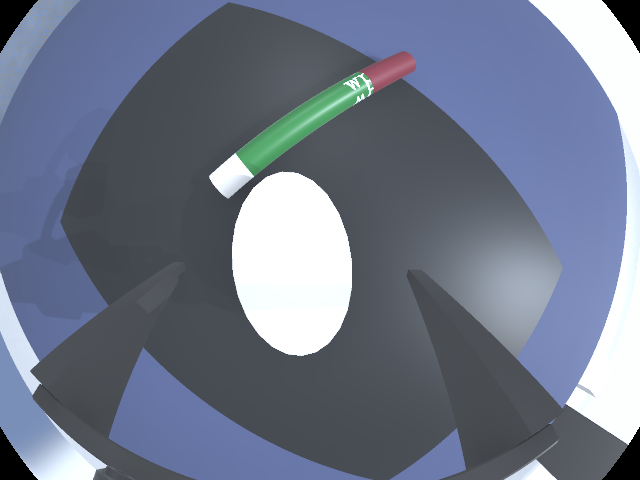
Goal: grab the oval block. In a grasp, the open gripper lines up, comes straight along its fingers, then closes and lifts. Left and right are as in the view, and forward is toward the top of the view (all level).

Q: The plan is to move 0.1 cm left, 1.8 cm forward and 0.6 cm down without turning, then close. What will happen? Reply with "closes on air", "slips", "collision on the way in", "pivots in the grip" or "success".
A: success

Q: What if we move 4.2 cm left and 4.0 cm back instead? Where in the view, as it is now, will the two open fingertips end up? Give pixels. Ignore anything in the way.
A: (135, 332) and (313, 359)

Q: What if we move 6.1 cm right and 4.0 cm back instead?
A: (314, 354) and (493, 334)

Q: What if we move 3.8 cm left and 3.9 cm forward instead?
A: (133, 189) and (322, 181)

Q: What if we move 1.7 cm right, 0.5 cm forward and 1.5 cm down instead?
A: (227, 253) and (426, 257)

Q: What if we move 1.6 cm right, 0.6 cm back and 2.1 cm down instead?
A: (231, 274) and (419, 277)
